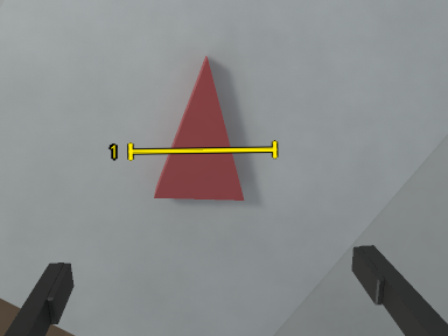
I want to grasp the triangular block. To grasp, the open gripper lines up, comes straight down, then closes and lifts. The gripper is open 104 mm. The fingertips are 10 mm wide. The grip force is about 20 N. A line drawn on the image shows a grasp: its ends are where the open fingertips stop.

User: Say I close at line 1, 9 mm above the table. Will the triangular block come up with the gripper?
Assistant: Yes.
